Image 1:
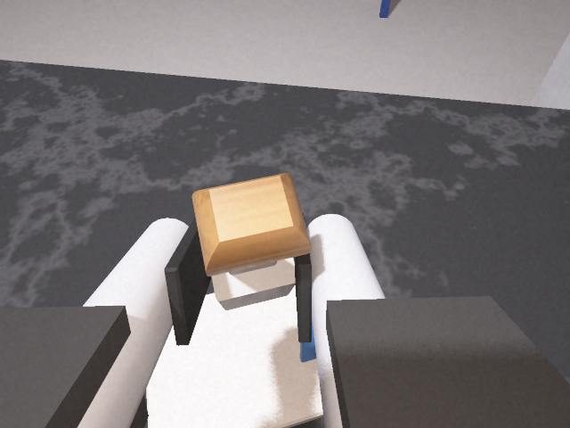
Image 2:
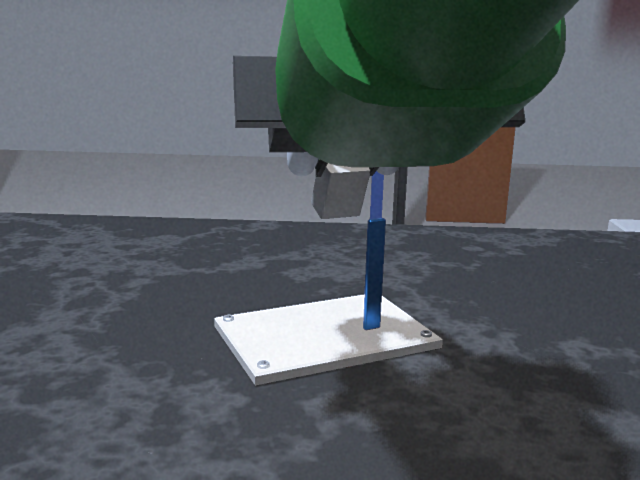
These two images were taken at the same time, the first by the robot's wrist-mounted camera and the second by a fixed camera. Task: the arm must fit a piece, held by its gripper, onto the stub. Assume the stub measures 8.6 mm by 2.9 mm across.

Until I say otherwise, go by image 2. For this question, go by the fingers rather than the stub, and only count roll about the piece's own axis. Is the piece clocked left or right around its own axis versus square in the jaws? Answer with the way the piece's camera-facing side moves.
Right
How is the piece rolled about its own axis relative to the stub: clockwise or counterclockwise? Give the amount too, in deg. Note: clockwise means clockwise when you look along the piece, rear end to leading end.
Clockwise, 1 degree
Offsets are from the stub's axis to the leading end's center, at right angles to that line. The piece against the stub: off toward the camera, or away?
toward the camera
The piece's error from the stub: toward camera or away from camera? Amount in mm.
Toward camera, 1.7 mm.
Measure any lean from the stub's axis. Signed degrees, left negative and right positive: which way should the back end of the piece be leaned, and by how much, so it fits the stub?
-10°
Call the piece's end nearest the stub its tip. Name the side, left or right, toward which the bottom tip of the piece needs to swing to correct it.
right
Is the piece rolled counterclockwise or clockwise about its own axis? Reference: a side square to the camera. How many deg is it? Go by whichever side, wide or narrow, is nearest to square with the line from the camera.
Counterclockwise, 29 degrees
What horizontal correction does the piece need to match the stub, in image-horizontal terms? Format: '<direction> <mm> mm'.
right 18.9 mm
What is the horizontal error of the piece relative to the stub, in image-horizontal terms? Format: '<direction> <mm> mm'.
left 18.9 mm
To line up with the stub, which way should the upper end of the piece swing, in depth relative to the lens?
Away from the lens
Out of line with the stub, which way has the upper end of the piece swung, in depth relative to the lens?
Toward the lens
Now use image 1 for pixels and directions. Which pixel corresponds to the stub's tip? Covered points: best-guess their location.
[316, 293]
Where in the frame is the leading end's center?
[252, 280]
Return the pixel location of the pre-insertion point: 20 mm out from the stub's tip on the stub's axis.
[319, 256]
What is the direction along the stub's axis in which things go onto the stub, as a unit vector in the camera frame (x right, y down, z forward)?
[0.02, 0.64, 0.77]
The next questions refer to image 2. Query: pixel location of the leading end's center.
[335, 209]
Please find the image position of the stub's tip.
[376, 218]
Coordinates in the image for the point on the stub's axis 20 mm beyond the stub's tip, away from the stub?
[378, 175]
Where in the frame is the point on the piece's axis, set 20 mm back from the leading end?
[343, 171]
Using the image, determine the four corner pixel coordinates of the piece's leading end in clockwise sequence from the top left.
[310, 202], [348, 199], [360, 216], [320, 219]
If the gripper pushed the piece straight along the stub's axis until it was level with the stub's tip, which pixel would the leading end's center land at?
[335, 218]
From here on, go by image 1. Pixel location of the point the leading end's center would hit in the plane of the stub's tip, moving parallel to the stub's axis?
[253, 287]
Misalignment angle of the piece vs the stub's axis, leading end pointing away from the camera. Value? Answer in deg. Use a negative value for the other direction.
21
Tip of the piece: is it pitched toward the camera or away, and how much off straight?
Away, 21°
